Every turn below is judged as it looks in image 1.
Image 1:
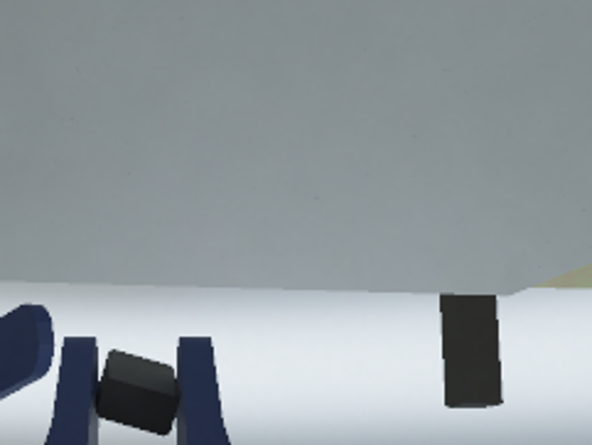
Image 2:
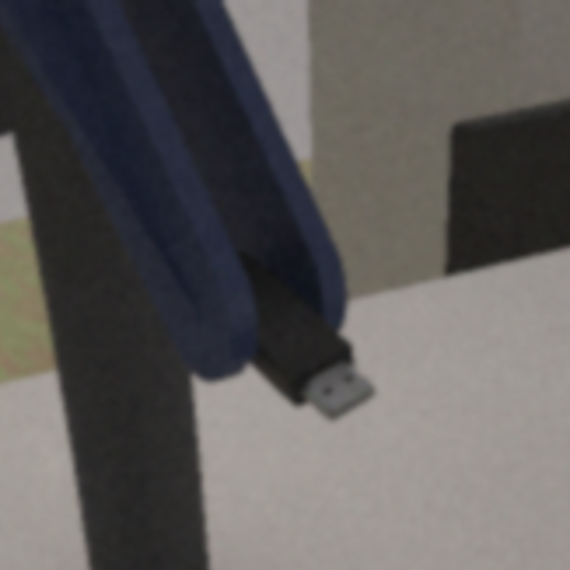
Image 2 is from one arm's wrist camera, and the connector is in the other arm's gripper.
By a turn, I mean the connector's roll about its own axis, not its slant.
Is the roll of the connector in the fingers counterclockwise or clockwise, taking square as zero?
Clockwise
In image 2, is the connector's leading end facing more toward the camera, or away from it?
Toward
